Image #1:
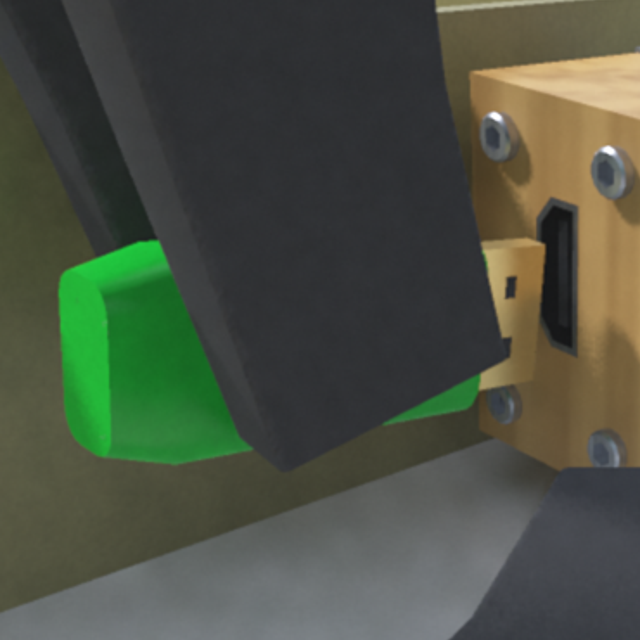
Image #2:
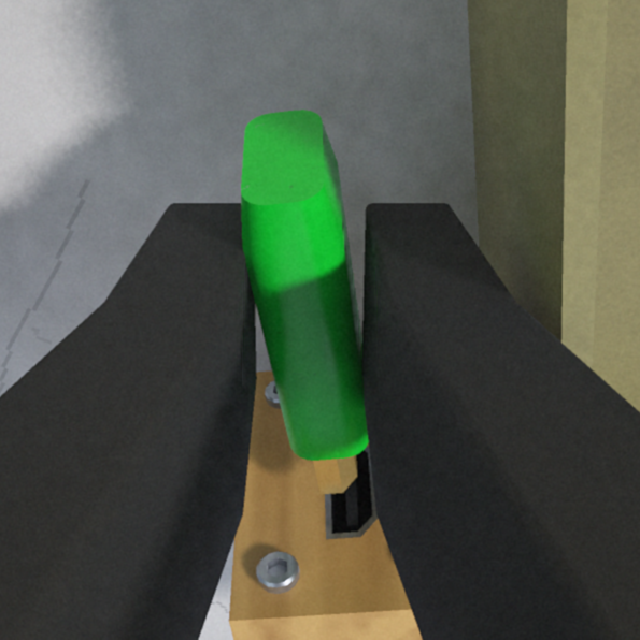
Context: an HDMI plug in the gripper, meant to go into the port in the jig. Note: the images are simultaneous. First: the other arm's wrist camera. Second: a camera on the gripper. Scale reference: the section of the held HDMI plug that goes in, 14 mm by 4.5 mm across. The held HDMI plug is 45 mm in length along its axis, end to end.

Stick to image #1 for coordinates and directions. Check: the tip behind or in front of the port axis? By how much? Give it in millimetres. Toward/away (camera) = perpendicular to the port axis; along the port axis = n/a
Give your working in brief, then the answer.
Image #1: tip at (526, 307), port at (557, 275)
Image #2: tip at (337, 445), port at (350, 484)
Let g be the gap along the axis, d the offset away from image #1's camera, and s the offset downward in image #1
s ≈ 2.4 mm
In image #1 it looks 3.8 mm out along the axis: 0.79 g + 0.62 d - 0.01 s = 3.8
In image #2 it looks -1.1 mm across the axis (right is positive): 0.93 d - 0.35 s = -1.1
Solving: g = 5.1 mm, d = -0.3 mm
=> in front, 0.3 mm
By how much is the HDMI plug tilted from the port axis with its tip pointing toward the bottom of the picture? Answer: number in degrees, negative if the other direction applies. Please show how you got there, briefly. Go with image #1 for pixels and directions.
Tip at (526, 307)
30 mm back along its center line: (261, 341)
If it were straight, that would be at (257, 376)
The difference has a component of 32.2 px toward the top of the picture
At about 11.8 px/mm, that's 32.2 / 11.8 = 2.7 mm
Its tail end leans asin(2.7 / 30) = 5° that way, so its tip points toward the bottom of the picture
=> +5
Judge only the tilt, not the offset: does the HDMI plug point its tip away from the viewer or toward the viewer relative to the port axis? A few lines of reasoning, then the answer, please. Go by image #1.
If it were straight, the HDMI plug would be seen about 54° from end-on
It's seen about 49° from end-on
Its tail end leans 54 - 49 = 5° toward the viewer, so its tip points away from the viewer
=> away
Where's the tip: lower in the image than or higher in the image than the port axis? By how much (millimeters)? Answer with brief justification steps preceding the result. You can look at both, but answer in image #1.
Tip at (526, 307), port at (557, 275)
Gap along the axis ≈ 5.1 mm
Pushed straight in, it lands at (564, 297)
Its miss has a component of 23.3 px toward the bottom of the picture
Scale that way ≈ 9.86 px/mm
Offset = 23.3 / 9.86 = 2.4 mm
=> lower, 2.4 mm
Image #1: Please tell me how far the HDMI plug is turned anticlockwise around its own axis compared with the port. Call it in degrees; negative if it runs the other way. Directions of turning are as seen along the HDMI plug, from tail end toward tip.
0
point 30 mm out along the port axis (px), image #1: (299, 337)
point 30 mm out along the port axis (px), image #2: (329, 300)
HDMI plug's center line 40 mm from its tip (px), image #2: (291, 199)
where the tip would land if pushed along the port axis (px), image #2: (340, 472)
